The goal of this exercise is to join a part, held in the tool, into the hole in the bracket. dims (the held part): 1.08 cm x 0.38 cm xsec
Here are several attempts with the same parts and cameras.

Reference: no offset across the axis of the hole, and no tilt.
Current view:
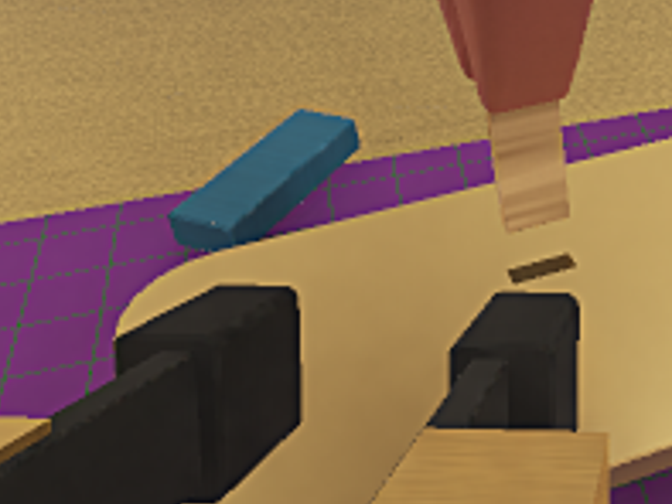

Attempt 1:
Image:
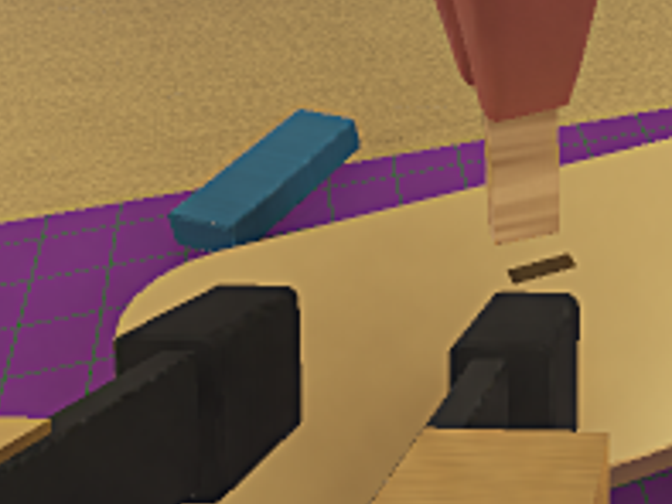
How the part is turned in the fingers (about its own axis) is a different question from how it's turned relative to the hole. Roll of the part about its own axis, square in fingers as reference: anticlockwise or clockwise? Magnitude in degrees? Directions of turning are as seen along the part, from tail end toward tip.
0 degrees

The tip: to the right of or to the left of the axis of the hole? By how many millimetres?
2 mm left

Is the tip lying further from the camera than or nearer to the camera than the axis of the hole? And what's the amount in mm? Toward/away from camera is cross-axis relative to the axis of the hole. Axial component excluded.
3 mm nearer

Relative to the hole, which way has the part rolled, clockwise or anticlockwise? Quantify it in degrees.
1 degree anticlockwise

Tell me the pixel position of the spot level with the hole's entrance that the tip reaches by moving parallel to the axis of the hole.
[530, 281]

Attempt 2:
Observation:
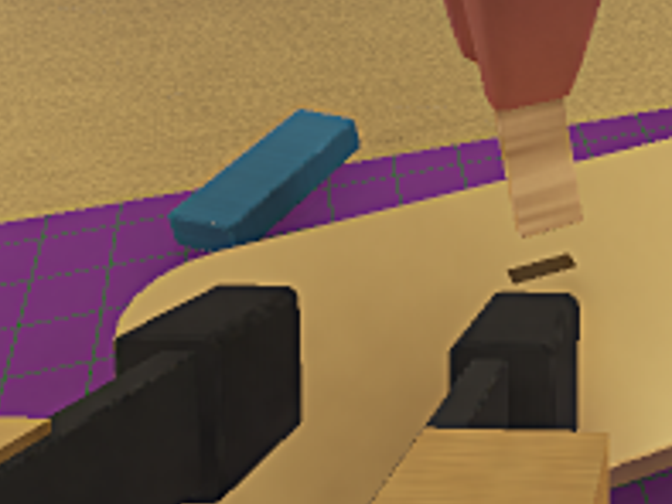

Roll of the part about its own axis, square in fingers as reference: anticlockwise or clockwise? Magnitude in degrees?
0 degrees

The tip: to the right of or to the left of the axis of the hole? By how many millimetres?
2 mm right

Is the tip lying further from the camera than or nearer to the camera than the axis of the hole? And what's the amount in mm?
1 mm further

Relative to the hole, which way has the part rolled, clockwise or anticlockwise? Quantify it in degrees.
0 degrees

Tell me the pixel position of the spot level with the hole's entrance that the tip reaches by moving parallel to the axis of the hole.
[554, 265]

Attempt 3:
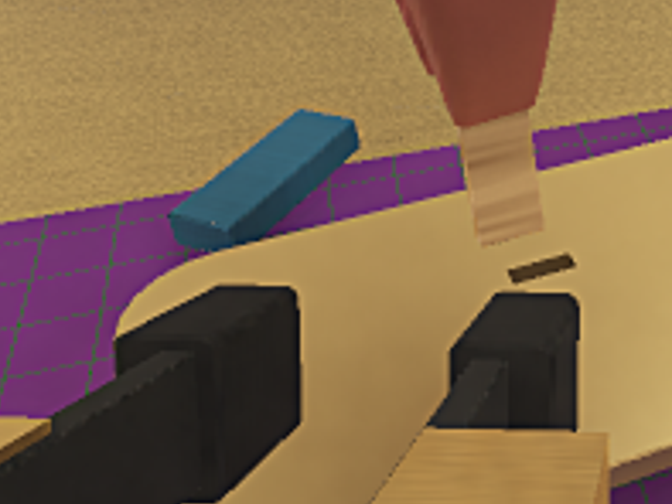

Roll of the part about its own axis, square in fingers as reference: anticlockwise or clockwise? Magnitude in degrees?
0 degrees

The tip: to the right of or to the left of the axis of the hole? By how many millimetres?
4 mm left

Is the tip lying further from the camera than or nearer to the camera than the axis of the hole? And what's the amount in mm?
2 mm nearer

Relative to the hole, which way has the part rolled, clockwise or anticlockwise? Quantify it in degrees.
1 degree anticlockwise

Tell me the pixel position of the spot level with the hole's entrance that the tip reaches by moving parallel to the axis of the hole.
[516, 278]

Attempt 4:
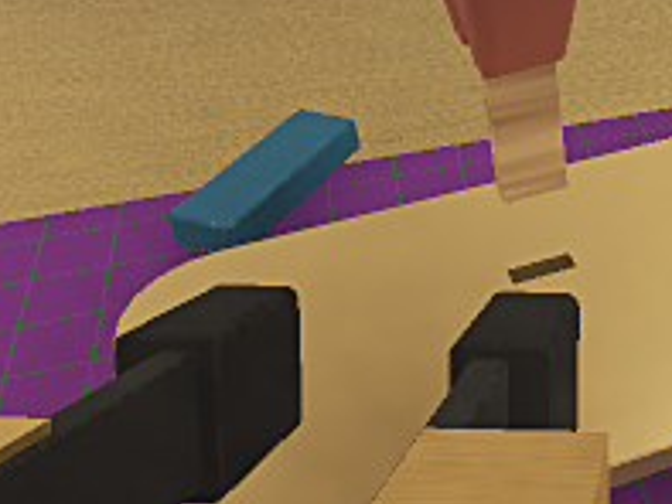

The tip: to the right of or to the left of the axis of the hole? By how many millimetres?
0 mm

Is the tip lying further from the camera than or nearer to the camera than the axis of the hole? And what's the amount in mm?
0 mm

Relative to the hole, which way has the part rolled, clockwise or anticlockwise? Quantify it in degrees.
0 degrees

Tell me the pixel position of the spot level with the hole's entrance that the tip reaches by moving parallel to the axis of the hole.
[542, 268]

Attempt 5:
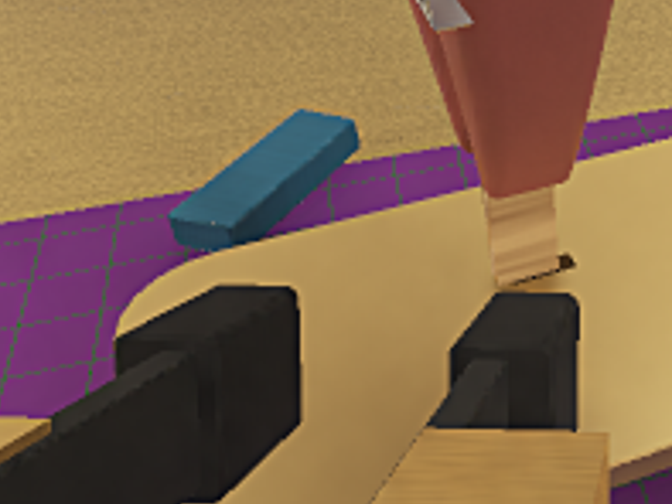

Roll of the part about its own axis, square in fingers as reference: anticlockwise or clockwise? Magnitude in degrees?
0 degrees

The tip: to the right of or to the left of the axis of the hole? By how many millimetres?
3 mm left

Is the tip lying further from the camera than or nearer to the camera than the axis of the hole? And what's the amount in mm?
1 mm nearer

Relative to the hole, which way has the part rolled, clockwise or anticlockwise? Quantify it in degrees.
0 degrees

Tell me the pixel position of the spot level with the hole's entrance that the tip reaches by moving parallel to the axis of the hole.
[525, 272]

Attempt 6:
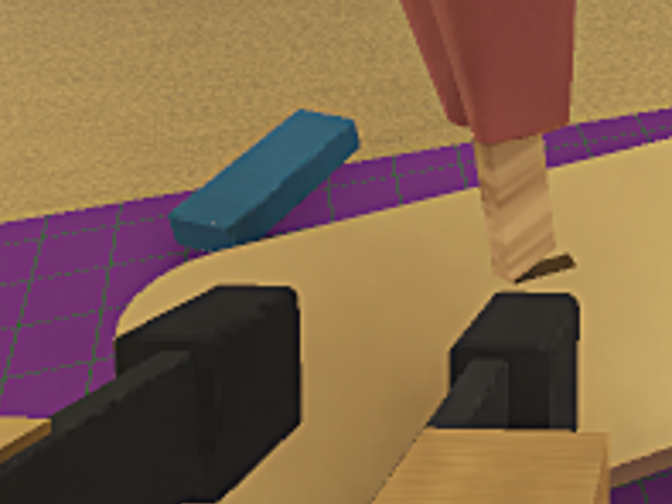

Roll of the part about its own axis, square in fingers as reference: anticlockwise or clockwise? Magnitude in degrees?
31 degrees anticlockwise

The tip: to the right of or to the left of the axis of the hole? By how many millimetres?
3 mm left

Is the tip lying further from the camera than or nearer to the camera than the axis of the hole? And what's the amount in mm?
8 mm nearer

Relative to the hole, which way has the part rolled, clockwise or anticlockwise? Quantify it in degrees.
31 degrees anticlockwise

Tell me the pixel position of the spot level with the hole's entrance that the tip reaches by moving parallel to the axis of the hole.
[530, 301]

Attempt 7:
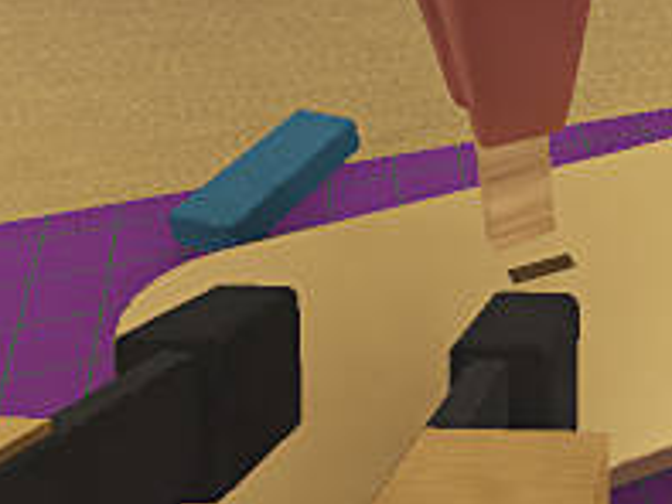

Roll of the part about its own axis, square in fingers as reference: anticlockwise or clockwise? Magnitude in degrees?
6 degrees anticlockwise

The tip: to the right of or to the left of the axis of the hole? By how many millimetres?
3 mm left

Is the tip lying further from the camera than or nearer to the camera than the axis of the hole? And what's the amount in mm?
0 mm

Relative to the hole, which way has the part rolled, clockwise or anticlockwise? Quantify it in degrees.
6 degrees anticlockwise

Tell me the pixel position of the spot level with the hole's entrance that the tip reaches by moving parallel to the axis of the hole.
[526, 271]
